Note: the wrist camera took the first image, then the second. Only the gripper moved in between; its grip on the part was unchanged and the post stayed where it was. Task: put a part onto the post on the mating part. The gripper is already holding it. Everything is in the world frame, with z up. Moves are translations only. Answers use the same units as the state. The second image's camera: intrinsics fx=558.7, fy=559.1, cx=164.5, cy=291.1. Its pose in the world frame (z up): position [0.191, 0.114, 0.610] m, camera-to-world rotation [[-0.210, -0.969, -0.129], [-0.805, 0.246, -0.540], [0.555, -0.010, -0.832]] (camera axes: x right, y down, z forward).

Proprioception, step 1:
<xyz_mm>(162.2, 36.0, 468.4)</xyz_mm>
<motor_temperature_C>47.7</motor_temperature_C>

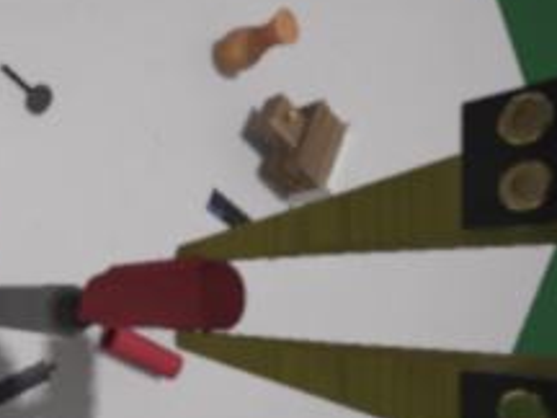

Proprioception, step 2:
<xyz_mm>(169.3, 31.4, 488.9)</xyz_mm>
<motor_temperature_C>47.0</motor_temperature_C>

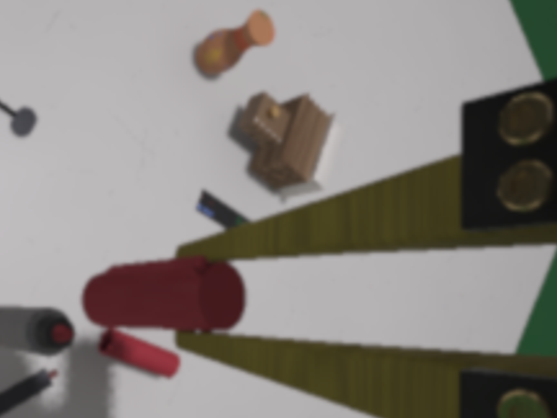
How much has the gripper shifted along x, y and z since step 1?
(7.1, -4.6, 20.5)
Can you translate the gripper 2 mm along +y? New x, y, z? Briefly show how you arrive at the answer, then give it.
Now at (169.3, 31.4, 488.9)
Move by (0.0, 2.0, 0.0)
x: 169.3 + 0.0 = 169.3
y: 31.4 + 2.0 = 33.4
z: 488.9 + 0.0 = 488.9
So: (169.3, 33.4, 488.9)
